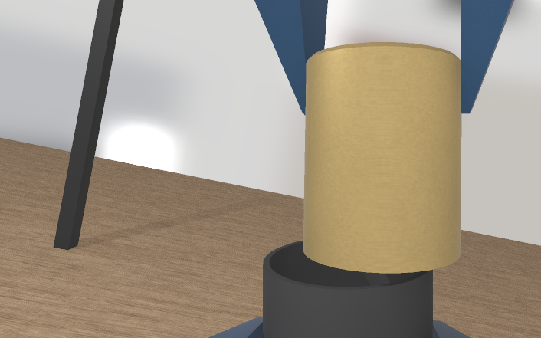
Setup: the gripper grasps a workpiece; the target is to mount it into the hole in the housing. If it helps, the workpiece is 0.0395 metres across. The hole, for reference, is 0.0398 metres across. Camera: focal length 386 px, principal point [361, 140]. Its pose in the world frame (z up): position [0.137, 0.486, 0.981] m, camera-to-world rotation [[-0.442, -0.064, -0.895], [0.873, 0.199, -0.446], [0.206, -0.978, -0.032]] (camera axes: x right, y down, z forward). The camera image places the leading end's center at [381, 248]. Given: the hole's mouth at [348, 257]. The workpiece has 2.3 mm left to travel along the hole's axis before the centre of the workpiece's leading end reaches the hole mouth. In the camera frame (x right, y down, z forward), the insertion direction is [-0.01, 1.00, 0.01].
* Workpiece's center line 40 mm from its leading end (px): [383, 92]

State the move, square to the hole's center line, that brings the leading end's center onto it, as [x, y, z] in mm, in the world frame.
[3.6, -7.3, -1.7]
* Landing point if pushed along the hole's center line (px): [380, 257]
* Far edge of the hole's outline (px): [351, 237]

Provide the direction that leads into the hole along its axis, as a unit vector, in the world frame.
[-0.07, 0.19, -0.98]
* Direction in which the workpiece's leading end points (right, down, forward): [-0.01, 1.00, -0.02]
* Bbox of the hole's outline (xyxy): [269, 237, 427, 286]

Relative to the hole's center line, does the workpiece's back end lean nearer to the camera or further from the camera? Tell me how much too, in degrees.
Further, 1 degree

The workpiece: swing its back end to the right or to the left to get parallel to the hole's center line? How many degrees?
0 degrees
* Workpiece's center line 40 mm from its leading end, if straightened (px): [381, 92]
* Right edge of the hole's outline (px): [426, 257]
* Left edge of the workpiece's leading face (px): [304, 247]

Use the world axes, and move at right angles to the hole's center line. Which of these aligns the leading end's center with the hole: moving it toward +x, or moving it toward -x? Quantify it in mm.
+x, 3.6 mm
